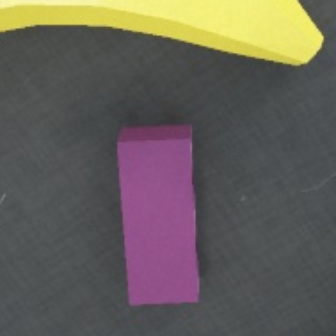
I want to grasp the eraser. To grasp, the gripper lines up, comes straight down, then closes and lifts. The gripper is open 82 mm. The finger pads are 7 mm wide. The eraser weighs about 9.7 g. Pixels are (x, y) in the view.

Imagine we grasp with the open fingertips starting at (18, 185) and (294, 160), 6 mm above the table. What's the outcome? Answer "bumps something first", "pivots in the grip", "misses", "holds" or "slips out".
holds
